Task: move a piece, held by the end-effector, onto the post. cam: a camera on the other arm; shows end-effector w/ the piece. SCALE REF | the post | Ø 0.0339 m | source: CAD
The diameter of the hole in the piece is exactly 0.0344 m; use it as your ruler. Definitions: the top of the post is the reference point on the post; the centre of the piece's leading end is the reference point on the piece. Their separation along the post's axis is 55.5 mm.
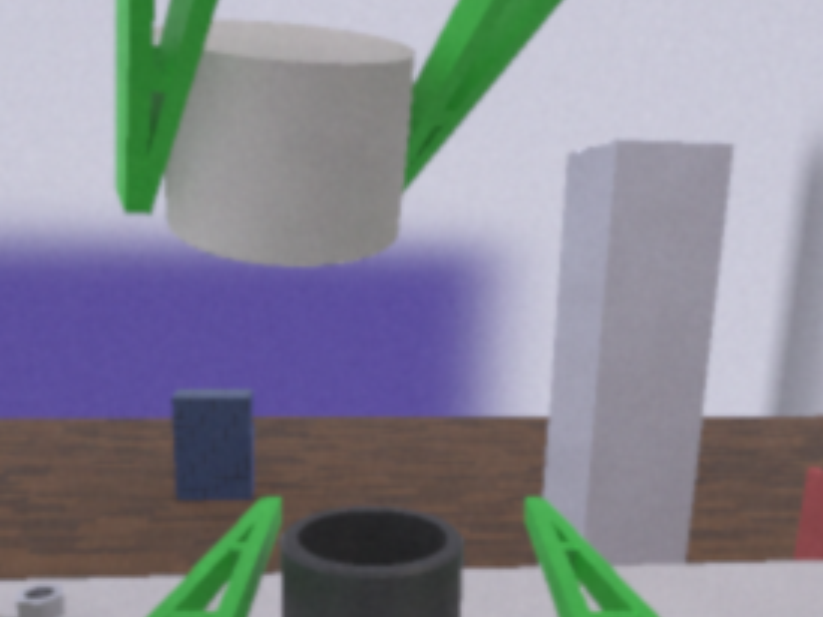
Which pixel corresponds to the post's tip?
[372, 535]
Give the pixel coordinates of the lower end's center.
[285, 223]
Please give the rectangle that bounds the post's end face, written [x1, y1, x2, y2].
[284, 506, 460, 572]
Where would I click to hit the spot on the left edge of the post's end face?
[284, 536]
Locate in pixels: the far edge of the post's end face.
[368, 506]
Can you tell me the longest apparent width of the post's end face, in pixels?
176 px
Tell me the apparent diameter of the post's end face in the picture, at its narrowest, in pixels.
66 px
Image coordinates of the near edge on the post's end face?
[377, 572]
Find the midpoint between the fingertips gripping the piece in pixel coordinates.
[260, 206]
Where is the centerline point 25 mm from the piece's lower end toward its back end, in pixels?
[287, 63]
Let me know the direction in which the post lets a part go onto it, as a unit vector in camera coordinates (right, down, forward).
[-0.02, 0.97, 0.25]
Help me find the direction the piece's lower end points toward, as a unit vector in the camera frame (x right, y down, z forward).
[-0.09, 0.84, 0.54]
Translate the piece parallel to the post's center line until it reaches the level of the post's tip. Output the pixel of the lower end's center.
[289, 530]
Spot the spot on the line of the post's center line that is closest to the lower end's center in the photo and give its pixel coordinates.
[377, 225]
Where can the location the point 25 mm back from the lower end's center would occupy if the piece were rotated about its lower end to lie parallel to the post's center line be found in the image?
[283, 64]
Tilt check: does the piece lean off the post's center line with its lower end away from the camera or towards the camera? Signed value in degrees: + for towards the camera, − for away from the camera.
-19
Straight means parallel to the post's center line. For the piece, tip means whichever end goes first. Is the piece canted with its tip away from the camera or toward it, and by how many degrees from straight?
Tip away from the camera, 19°
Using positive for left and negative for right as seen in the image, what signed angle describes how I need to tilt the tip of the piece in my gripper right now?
-2°
